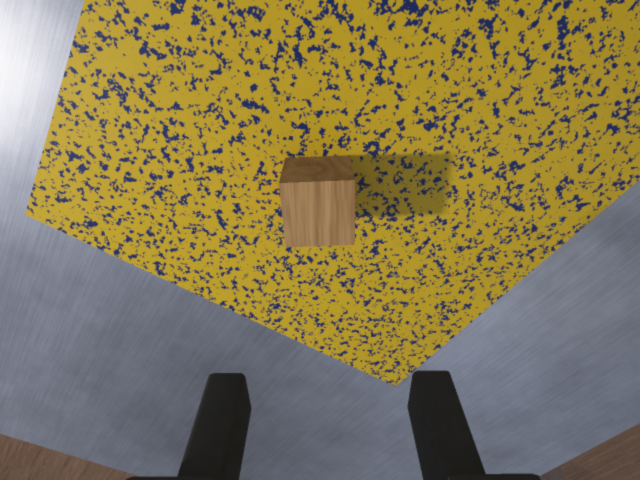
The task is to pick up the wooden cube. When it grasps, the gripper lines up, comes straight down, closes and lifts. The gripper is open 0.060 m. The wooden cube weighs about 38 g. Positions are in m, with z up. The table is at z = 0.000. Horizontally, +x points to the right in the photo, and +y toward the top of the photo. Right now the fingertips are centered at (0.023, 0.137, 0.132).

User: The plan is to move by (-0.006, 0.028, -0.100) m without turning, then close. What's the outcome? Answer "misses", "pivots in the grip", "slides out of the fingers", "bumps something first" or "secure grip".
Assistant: secure grip

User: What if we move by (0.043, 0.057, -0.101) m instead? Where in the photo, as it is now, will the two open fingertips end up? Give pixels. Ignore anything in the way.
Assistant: (351, 156) and (465, 153)

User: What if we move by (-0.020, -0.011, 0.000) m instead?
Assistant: (199, 409) and (353, 407)
